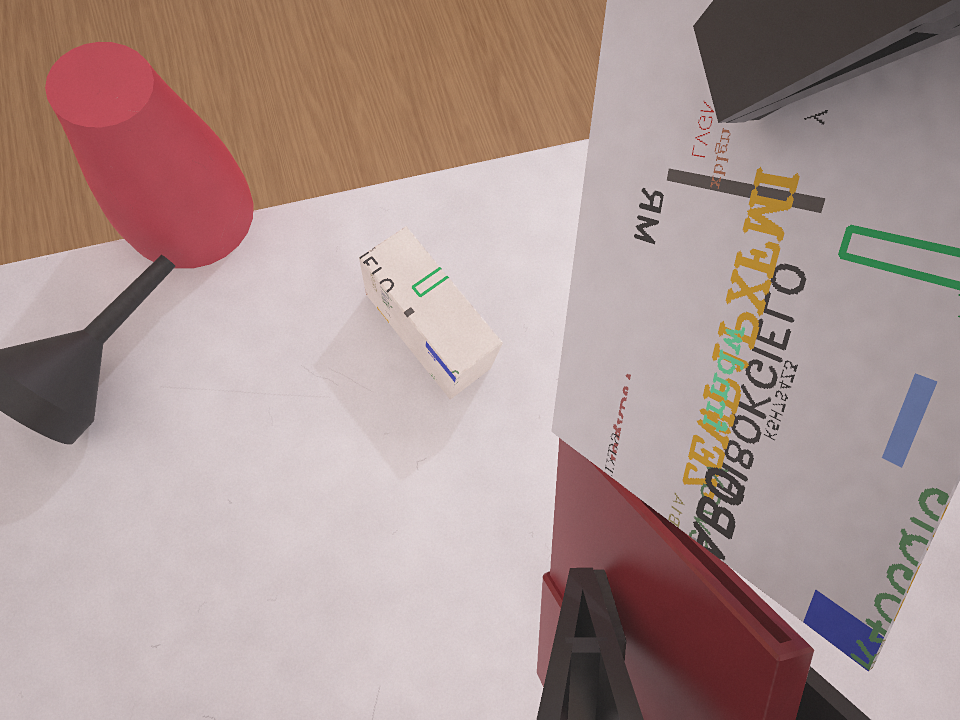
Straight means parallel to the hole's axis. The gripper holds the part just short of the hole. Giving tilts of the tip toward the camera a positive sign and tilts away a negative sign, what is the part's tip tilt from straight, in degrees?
-2°
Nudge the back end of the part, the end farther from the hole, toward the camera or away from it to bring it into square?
Away from it
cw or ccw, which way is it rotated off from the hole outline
ccw
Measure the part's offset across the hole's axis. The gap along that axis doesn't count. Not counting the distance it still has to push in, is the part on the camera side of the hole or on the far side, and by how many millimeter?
On the camera side, 8.2 mm.
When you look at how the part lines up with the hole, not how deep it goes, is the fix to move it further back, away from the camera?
Yes
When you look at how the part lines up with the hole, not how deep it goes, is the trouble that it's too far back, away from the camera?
No
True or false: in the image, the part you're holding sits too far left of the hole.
False
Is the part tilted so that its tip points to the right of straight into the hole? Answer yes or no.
no
